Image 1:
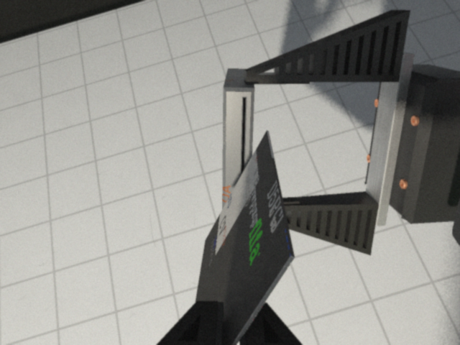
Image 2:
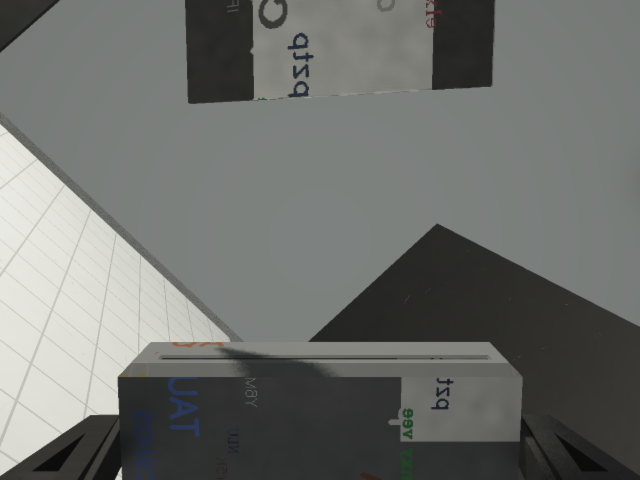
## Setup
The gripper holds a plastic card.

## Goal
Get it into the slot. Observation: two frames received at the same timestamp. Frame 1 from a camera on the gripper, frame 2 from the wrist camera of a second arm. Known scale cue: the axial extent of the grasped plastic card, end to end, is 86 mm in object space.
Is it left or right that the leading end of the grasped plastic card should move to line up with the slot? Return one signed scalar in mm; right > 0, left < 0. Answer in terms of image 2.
0.5
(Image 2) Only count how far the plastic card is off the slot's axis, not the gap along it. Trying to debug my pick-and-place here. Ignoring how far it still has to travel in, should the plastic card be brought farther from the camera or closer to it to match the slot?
Closer
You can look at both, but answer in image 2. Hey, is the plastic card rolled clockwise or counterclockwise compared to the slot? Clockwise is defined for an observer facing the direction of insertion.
Clockwise
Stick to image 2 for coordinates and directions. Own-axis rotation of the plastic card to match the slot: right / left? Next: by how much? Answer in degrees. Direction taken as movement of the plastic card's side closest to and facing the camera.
Right, 26 degrees
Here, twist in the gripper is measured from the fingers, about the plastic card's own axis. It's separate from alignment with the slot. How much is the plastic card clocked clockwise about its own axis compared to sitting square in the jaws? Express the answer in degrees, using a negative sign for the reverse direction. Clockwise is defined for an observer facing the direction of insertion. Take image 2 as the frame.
26
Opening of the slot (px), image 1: (243, 152)
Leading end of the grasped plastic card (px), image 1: (235, 188)
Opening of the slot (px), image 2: (324, 357)
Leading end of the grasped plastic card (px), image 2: (322, 96)
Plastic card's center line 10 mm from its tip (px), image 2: (322, 32)
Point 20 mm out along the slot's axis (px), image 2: (324, 238)
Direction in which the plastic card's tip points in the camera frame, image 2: [0.00, 0.99, 0.13]
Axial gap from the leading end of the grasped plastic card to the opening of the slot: 43.0 mm
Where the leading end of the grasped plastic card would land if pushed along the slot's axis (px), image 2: (322, 351)
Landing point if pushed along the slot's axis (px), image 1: (236, 153)
